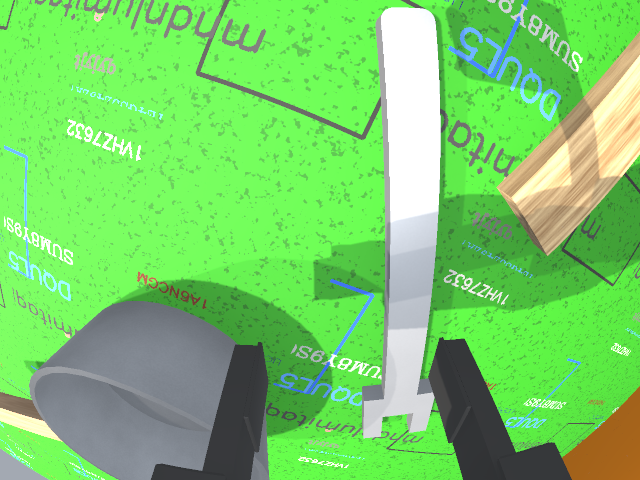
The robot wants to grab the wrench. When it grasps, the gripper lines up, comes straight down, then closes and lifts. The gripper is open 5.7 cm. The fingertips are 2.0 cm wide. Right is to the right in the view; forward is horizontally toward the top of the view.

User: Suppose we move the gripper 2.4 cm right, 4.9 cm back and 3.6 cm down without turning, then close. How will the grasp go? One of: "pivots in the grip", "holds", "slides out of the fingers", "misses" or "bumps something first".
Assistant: holds

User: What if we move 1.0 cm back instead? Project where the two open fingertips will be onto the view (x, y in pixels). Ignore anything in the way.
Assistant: (268, 381) and (427, 376)
